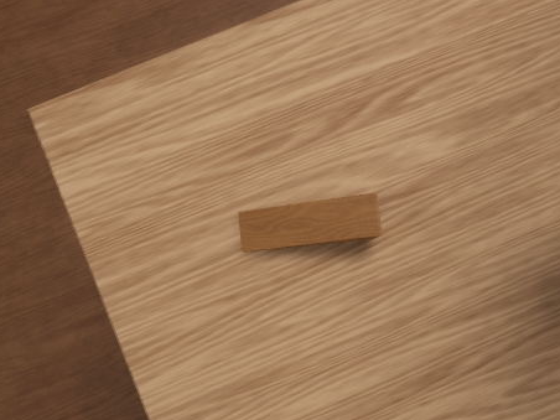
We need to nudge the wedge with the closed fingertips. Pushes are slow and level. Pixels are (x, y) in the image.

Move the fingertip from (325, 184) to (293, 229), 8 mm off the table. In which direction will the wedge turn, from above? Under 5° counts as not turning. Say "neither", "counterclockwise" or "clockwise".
counterclockwise
